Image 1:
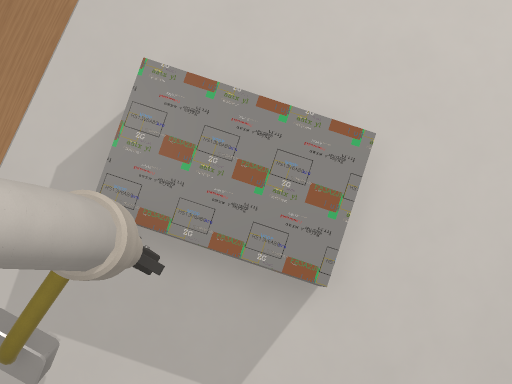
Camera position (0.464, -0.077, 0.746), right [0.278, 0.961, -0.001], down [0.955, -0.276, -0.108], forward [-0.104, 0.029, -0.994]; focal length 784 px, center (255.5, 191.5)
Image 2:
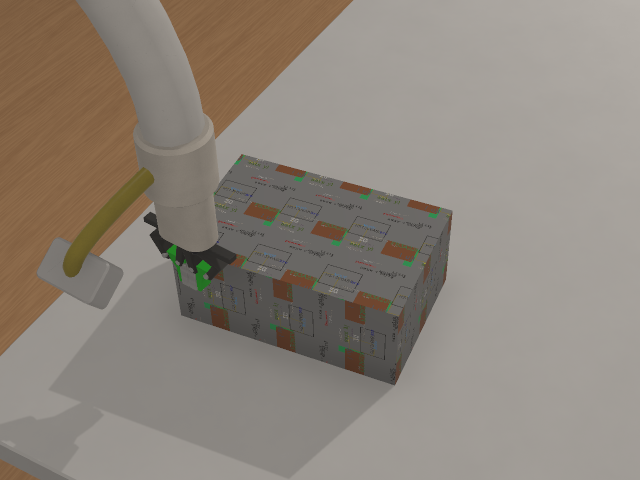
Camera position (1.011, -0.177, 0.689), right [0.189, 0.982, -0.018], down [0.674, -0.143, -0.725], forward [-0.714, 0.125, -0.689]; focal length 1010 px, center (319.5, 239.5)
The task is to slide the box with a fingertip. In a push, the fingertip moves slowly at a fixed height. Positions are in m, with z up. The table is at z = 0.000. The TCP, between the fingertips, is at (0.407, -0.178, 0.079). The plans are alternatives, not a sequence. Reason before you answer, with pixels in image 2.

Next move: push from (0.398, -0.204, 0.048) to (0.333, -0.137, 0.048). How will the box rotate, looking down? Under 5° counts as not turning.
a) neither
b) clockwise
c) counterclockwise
Center of mass: (314, 263)
Path: (168, 303) to (235, 241)
Looking along the push, its line passes 0.076 m left of the center of mass.
Pushing on the left turns it clockwise.
Answer: b

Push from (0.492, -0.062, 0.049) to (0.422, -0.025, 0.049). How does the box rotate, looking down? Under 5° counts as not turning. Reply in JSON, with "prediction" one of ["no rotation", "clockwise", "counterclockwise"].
Center of mass: (314, 263)
Path: (351, 359) to (376, 291)
Looking along the push, its line passes 0.064 m right of the center of mass.
Pushing on the right turns it counterclockwise.
Answer: {"prediction": "counterclockwise"}
